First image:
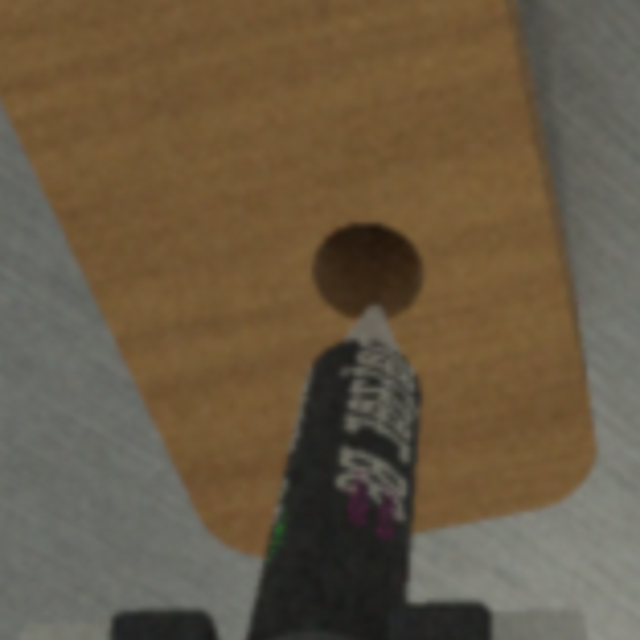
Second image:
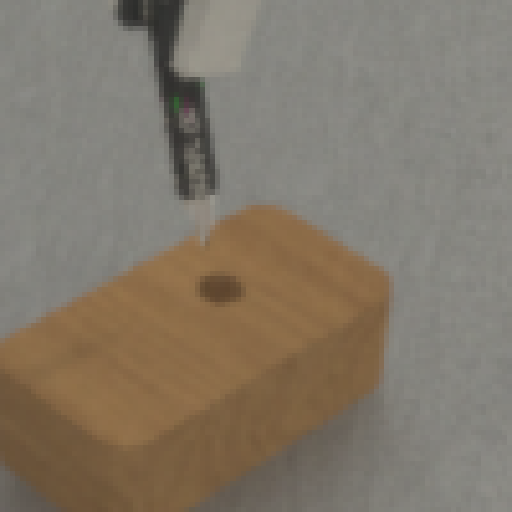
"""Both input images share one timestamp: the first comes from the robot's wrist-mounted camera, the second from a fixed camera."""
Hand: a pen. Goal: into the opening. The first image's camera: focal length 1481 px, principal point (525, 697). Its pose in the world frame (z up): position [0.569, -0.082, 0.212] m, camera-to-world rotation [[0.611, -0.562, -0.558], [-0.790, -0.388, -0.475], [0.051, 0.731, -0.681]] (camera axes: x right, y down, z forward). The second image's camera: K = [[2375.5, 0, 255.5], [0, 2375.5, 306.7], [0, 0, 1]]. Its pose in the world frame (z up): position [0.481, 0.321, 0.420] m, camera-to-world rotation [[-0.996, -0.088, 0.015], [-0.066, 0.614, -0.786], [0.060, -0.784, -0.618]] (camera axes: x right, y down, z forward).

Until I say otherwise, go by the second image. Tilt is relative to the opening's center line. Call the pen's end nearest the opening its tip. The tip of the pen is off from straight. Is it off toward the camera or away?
away

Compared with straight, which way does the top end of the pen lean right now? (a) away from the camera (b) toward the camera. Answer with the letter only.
b

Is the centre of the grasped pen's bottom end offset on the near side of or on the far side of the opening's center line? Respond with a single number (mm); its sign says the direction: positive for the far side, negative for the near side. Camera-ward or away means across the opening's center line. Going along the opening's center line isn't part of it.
-1

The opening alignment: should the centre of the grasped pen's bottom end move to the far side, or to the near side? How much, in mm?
Far side, 1 mm

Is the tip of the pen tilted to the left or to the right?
The tip is tilted to the right.

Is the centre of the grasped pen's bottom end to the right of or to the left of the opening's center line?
Left

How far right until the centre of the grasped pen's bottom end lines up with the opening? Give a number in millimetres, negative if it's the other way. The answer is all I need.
4
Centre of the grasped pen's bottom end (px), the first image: (375, 309)
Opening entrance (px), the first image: (368, 273)
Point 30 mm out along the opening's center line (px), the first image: (361, 453)
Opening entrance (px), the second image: (220, 288)
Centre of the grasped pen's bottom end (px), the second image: (206, 248)
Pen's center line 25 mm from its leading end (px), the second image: (194, 169)
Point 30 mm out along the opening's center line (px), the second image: (226, 185)
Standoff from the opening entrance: 13 mm
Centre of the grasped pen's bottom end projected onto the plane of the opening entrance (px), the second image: (204, 290)
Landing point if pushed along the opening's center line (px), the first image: (377, 240)

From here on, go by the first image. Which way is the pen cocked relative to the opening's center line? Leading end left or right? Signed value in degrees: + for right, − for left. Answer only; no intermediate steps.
2.5

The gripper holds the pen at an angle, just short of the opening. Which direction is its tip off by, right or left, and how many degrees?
Right, 2.5 degrees

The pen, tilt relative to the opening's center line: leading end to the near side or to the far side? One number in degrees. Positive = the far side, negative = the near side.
11.6

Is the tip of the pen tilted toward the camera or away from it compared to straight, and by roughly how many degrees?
Away from the camera, 11.6°
